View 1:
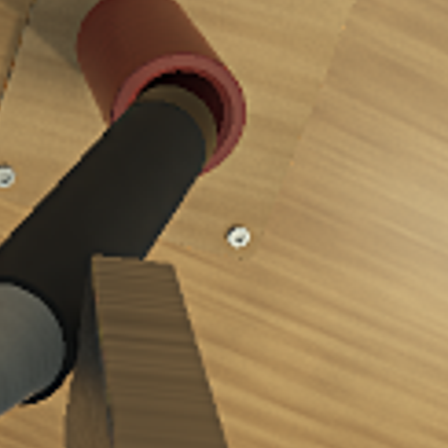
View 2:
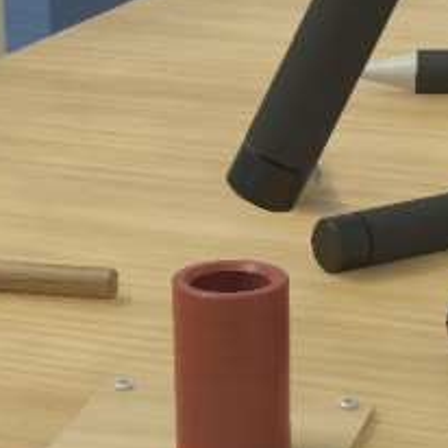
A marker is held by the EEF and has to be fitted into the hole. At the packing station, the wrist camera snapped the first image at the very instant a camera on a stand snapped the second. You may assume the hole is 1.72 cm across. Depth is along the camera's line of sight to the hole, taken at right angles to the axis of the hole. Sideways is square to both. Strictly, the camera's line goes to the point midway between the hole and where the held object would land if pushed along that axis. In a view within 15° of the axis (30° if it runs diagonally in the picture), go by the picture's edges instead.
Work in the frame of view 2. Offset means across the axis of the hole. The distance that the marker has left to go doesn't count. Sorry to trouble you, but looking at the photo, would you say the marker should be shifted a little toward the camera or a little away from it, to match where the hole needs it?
away
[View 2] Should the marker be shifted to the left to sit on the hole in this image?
Yes
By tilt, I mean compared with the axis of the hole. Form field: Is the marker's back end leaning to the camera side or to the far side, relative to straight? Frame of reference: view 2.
The back end leans 3° to the camera side.
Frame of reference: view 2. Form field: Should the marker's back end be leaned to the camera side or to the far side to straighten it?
The back end should be leaned 3° to the far side.
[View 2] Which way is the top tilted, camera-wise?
Toward the camera.
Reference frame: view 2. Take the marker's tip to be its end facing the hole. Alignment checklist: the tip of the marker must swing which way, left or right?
right
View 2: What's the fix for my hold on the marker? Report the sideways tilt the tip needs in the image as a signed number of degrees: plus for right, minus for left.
26°
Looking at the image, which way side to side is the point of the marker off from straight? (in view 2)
Left
